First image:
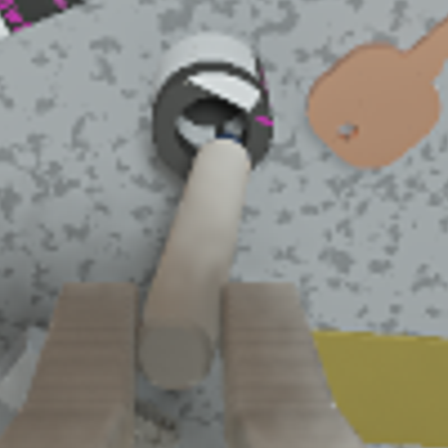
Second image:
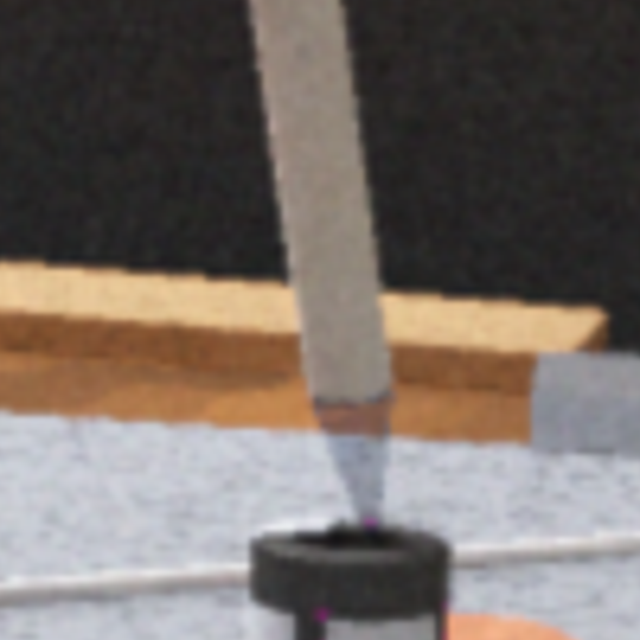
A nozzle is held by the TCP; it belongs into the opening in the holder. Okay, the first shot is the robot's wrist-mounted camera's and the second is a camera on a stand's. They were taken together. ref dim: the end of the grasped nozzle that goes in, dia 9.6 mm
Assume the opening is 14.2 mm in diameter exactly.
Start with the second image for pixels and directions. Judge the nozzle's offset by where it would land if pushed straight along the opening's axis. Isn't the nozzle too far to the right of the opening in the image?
Yes

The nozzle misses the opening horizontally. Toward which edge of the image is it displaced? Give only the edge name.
right

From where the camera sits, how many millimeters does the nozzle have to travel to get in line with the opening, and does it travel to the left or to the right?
2 mm, to the left

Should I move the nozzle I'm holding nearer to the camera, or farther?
I should move it nearer.

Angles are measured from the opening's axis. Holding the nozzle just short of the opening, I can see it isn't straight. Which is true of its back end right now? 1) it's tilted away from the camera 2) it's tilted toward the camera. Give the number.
2

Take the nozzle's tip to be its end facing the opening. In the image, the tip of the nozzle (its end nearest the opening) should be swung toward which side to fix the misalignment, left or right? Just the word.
left
